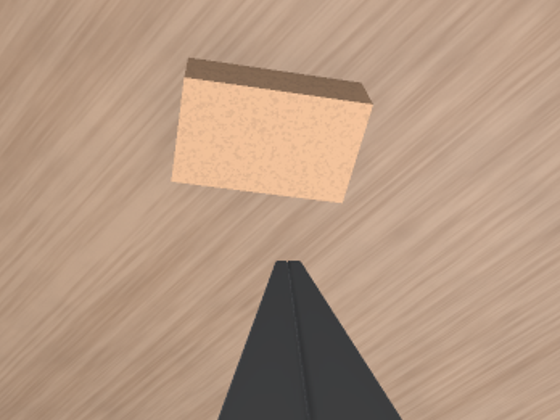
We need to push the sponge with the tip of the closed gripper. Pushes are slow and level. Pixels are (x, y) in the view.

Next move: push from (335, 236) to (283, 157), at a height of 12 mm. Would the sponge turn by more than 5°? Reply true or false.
true
